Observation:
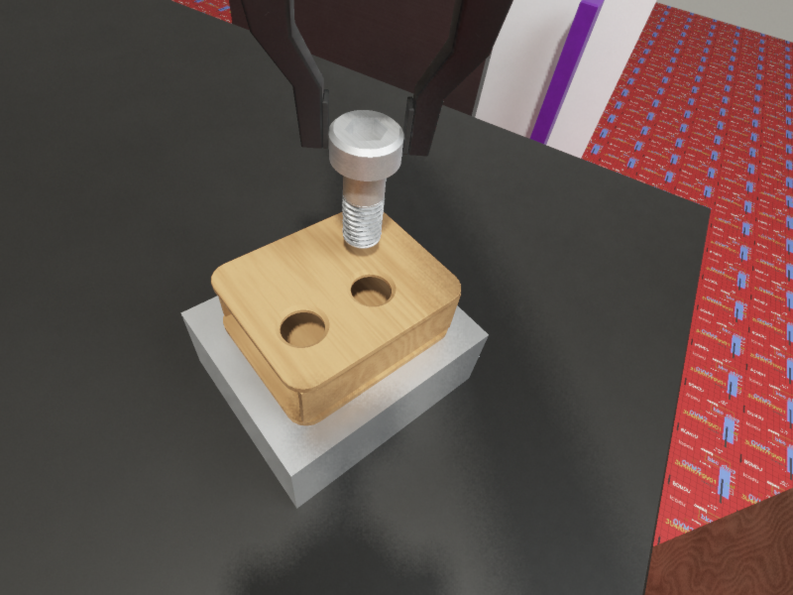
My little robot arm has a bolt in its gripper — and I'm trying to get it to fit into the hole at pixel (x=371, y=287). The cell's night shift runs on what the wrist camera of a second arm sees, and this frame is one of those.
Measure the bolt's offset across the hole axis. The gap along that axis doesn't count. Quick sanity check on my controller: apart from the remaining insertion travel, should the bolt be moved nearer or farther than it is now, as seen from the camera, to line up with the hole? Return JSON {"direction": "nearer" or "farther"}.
{"direction": "nearer"}

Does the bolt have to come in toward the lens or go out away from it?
in

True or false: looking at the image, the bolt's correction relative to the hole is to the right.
True

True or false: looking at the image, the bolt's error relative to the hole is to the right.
False

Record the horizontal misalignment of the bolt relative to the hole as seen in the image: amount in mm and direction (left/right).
7 mm left

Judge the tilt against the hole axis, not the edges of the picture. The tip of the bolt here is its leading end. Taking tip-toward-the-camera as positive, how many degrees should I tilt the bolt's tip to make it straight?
3 degrees

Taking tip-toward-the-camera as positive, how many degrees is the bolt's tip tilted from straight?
-3 degrees

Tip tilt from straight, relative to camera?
3° away from the camera.
